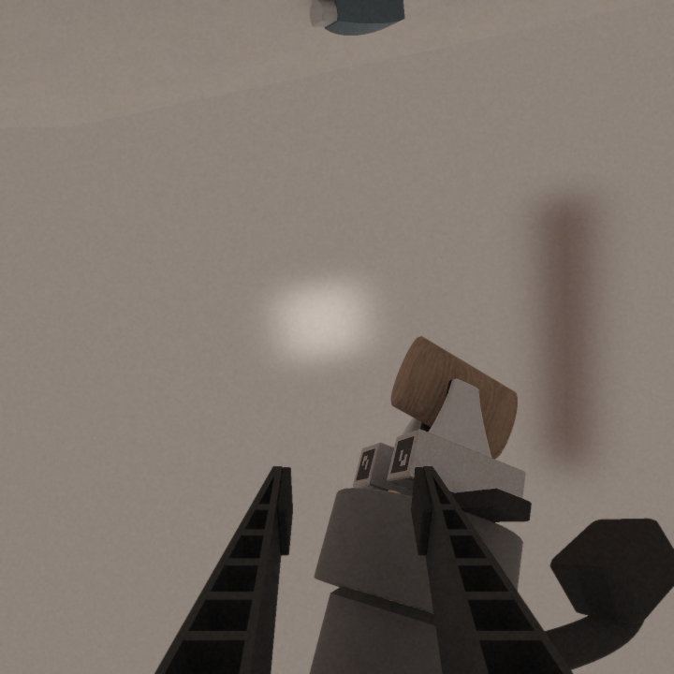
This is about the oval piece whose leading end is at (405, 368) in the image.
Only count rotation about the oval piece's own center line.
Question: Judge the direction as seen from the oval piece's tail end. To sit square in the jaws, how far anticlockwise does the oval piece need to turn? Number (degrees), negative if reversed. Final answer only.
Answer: -7

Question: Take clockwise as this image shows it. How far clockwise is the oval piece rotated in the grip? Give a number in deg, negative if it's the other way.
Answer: 7

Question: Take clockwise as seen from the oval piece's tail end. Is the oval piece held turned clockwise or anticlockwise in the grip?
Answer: Anticlockwise

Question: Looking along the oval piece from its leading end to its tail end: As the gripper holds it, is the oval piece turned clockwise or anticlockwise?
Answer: Clockwise

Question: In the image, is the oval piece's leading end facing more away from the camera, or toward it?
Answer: Toward
